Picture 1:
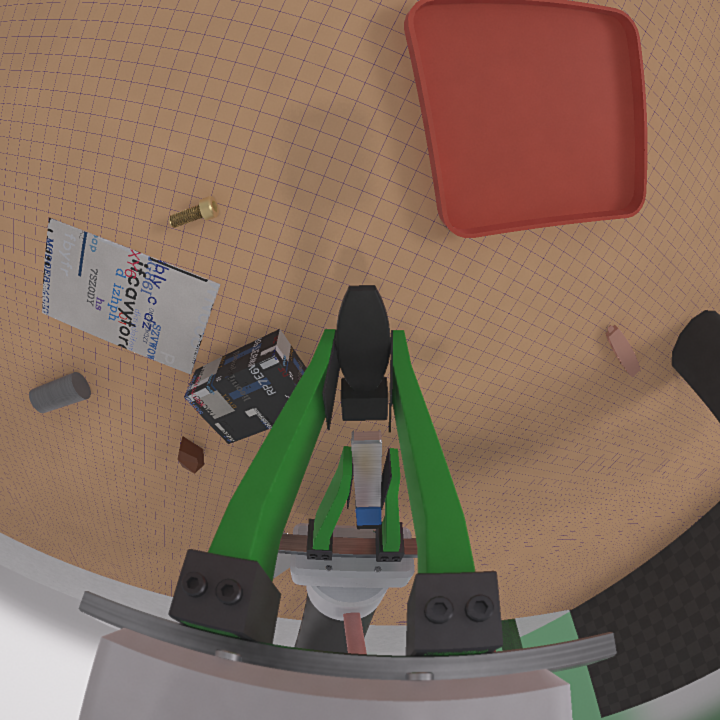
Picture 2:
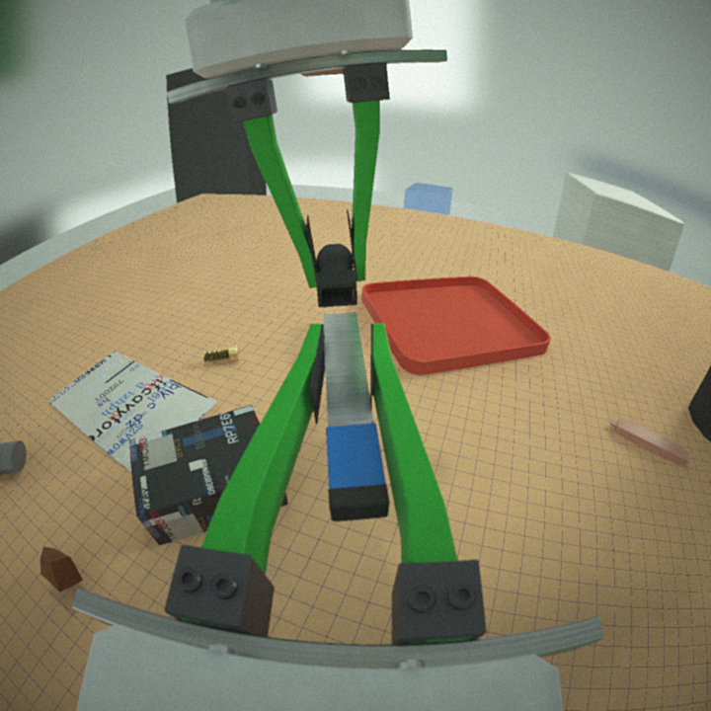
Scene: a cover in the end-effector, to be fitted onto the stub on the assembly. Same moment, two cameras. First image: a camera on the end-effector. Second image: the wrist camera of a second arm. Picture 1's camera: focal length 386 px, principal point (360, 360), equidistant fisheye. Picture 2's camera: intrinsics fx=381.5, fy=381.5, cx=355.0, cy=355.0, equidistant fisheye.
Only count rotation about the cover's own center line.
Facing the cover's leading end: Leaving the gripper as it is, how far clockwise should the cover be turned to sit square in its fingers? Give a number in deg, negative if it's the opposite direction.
-5
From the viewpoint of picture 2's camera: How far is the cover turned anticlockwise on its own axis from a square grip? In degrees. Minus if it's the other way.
-5
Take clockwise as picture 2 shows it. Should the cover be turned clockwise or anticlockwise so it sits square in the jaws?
Anticlockwise
